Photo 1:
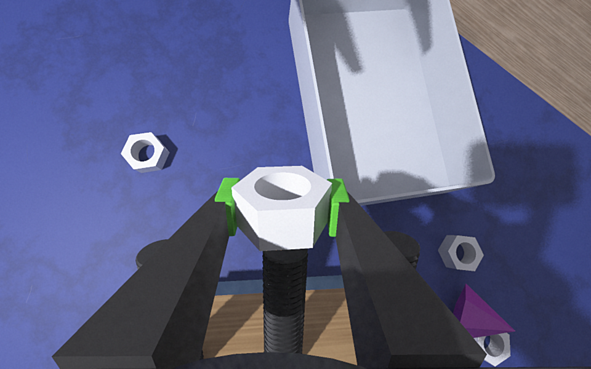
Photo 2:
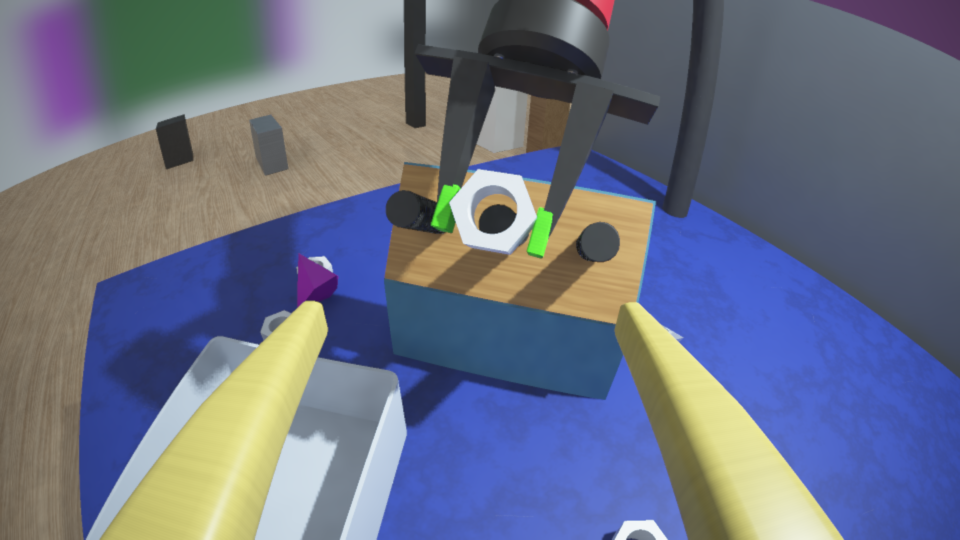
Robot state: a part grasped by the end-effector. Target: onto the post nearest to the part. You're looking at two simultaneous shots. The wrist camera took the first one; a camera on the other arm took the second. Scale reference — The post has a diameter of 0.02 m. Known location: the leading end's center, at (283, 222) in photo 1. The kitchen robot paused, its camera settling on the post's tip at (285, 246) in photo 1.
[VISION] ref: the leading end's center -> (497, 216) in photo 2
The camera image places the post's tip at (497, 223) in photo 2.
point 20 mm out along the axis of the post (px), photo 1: (286, 205)
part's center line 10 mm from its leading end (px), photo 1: (282, 201)
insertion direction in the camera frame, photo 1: [-0.03, 0.91, 0.40]
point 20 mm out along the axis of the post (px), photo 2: (490, 220)
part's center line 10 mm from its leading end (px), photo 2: (494, 212)
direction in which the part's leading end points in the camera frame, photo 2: [0.15, 0.05, 0.99]
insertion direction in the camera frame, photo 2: [0.19, -0.03, 0.98]
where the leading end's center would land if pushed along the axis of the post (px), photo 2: (501, 219)
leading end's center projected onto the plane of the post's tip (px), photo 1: (282, 250)
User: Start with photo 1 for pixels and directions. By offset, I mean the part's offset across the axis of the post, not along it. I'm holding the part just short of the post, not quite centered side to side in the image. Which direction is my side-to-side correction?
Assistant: Rightward.
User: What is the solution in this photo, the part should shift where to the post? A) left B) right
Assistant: B
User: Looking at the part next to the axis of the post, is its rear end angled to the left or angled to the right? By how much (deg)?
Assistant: 1.2° left
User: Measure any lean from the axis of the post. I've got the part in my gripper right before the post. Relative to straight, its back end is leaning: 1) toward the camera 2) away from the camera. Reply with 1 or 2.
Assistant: 1
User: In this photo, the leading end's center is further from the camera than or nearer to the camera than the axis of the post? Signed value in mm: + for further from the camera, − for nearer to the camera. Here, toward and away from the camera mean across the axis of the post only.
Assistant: -2.7
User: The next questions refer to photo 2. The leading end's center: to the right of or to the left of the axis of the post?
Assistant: right
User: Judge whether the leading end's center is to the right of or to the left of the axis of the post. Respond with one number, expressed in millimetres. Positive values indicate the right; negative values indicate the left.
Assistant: +1.8
